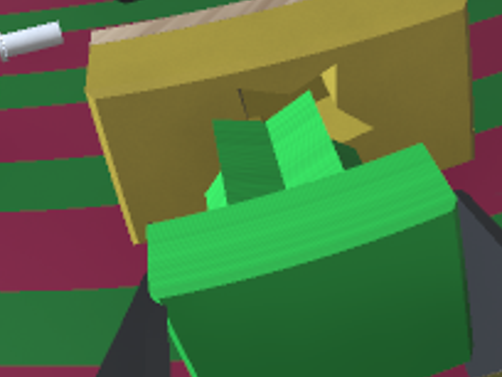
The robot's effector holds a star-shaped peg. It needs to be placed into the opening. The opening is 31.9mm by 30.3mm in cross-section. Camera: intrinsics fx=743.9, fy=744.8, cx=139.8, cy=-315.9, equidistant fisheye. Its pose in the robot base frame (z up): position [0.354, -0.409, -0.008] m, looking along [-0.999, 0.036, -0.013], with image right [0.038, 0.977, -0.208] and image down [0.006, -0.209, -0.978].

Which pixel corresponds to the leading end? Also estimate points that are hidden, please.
[274, 152]

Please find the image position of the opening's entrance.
[295, 129]

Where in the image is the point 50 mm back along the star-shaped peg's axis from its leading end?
[331, 338]

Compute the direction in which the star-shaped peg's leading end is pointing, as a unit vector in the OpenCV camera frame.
[-0.01, -0.01, 1.00]

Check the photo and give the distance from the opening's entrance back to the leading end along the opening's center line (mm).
5.2 mm

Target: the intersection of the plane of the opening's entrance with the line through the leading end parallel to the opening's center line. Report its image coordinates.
[270, 137]

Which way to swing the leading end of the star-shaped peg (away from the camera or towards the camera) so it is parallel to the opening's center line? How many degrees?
0°

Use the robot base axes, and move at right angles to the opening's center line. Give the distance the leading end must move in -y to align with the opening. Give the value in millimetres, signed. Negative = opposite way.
-5.3

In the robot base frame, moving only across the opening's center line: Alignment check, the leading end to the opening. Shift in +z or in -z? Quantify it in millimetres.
+z, 0.4 mm

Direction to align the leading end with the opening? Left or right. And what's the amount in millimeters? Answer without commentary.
right, 5.3 mm

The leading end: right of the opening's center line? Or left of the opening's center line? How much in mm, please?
left, 5.3 mm

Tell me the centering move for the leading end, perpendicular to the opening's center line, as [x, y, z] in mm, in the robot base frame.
[0.2, 5.3, 0.4]

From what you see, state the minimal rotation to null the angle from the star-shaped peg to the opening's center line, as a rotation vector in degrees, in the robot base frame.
[0, 0, 0]

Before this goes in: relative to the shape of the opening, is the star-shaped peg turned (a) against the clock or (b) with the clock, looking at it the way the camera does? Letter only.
a

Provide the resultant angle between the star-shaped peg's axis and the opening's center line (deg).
0°
